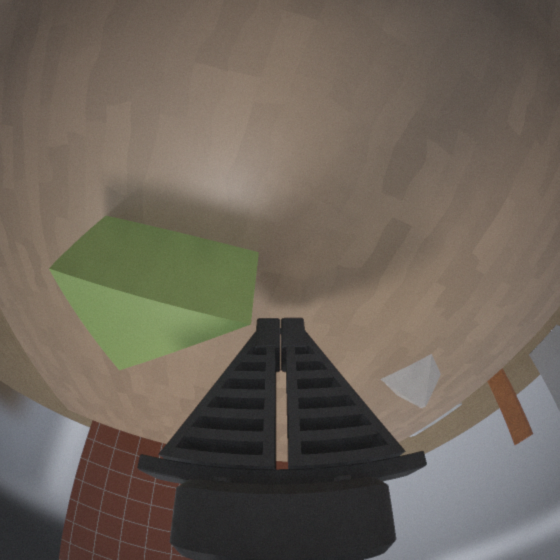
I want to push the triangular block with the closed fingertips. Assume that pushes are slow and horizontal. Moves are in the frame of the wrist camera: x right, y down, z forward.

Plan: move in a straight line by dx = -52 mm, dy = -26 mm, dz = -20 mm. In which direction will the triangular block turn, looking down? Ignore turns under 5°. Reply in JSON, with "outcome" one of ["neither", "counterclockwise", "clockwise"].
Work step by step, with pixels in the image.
The push goes from (280, 331) to (157, 277).
In the image, it goes mostly left.
The center of mass is at (147, 290).
The push's line passes above the center of mass.
Pushing left, above the center of mass, turns it counterclockwise.
Answer: {"outcome": "counterclockwise"}

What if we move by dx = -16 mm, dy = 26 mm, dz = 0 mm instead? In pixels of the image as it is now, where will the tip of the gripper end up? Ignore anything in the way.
(247, 381)

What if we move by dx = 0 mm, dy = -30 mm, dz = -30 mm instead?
(280, 265)
